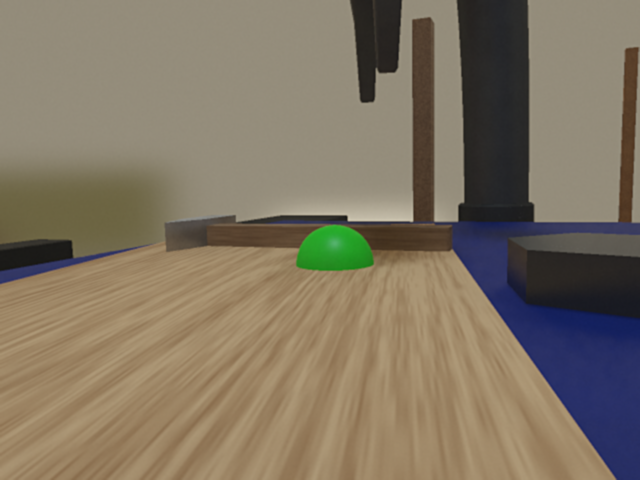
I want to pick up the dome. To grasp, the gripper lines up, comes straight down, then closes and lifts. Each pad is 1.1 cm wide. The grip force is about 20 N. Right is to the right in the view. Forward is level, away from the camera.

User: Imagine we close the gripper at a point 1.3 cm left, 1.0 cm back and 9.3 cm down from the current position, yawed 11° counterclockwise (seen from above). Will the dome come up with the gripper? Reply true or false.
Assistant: false
